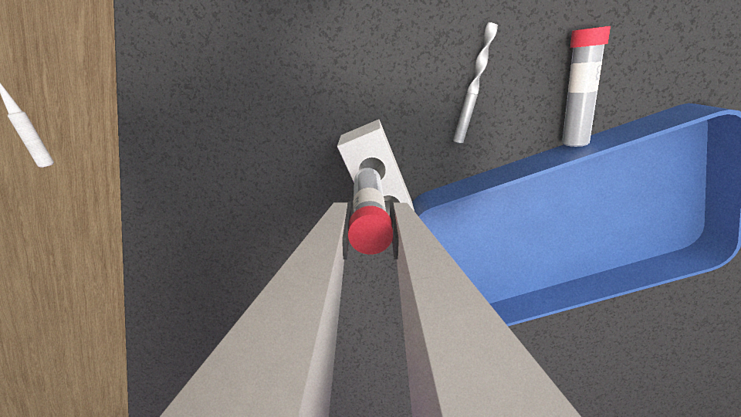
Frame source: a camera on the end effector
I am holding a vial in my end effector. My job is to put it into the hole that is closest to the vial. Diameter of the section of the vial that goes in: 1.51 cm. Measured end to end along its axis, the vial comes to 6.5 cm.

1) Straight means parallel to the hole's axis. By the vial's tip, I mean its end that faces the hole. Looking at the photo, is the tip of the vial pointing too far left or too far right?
It's pointing too far left.
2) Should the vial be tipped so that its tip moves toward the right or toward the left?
Its tip should move toward the right.
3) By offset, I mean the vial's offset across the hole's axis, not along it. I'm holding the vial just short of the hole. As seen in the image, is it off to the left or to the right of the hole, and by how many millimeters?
To the left, 2.7 mm
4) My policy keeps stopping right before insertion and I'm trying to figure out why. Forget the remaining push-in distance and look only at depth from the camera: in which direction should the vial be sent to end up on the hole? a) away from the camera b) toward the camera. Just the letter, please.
b
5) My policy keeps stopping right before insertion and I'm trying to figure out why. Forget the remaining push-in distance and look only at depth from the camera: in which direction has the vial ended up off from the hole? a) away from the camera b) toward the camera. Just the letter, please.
a
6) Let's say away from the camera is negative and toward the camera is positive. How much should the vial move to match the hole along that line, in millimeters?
+2.9 mm
